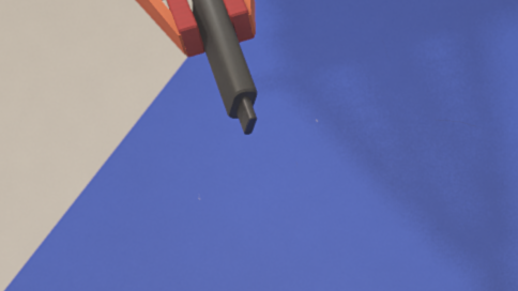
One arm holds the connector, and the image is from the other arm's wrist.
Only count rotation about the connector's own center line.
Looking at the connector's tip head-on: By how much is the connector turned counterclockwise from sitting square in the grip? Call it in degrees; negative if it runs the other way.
-19
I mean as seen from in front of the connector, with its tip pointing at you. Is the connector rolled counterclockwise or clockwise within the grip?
clockwise
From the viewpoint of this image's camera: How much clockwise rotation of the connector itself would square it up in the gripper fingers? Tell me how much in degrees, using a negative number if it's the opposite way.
-19
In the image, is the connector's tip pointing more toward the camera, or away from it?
toward
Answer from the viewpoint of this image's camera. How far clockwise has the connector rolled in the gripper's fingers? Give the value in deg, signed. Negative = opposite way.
19
